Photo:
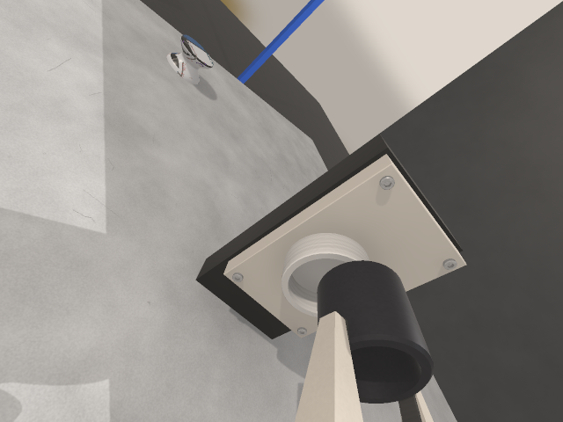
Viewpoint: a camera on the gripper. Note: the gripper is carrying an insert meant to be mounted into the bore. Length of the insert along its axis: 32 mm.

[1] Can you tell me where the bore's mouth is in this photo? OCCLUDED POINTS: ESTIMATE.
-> (326, 288)

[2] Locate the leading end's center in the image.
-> (359, 293)

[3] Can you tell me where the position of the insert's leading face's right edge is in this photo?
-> (403, 291)

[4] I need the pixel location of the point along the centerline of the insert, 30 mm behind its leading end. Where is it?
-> (374, 368)

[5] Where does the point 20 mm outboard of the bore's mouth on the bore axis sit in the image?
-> (328, 327)

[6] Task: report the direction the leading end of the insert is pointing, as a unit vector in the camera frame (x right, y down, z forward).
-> [0.09, -0.49, 0.87]

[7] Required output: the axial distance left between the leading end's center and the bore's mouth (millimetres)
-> 11 mm

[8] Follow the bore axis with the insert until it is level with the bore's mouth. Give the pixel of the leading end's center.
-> (356, 273)

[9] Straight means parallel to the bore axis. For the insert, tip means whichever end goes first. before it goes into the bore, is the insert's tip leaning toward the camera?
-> no

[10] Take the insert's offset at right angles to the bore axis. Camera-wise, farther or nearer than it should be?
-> Nearer

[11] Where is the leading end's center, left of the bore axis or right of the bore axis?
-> Right

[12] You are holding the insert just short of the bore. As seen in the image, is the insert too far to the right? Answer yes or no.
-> Yes

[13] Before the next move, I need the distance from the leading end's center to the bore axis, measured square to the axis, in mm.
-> 15 mm
